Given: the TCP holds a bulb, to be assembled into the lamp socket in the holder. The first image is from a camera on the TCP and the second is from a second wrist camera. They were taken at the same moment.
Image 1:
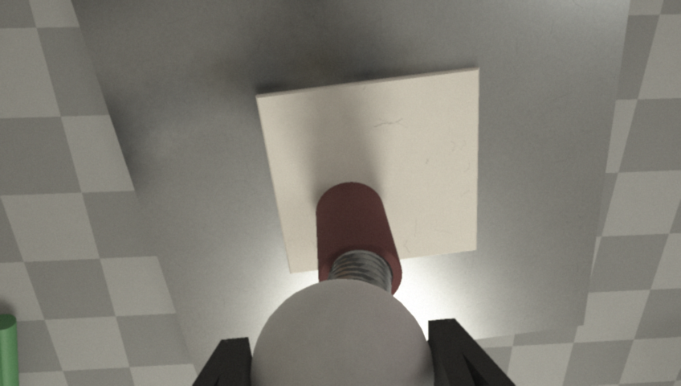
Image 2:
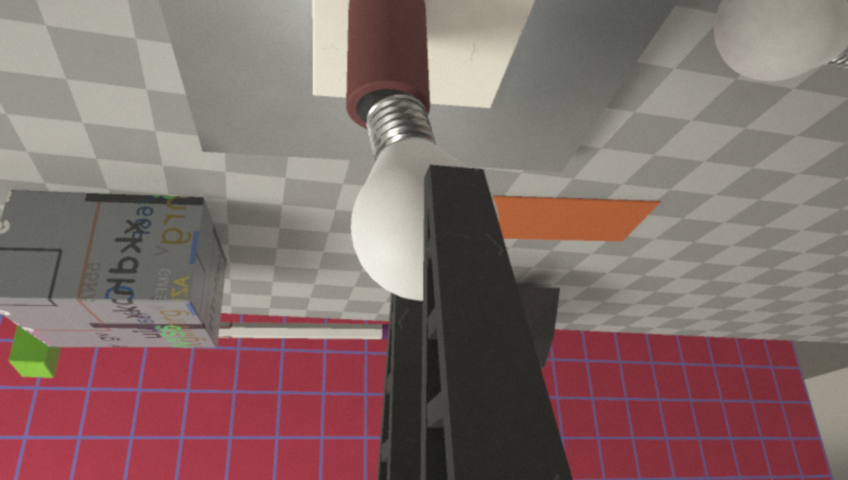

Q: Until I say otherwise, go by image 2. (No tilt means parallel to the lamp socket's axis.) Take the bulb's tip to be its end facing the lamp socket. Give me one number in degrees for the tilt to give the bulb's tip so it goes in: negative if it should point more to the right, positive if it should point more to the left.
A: -10°
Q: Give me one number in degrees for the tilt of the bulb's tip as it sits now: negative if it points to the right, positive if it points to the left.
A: +10°
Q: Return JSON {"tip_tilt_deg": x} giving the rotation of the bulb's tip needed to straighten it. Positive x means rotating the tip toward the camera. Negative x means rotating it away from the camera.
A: {"tip_tilt_deg": 9}
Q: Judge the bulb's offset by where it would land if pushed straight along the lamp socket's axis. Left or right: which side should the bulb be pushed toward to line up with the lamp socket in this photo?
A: left
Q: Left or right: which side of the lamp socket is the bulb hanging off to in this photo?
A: right
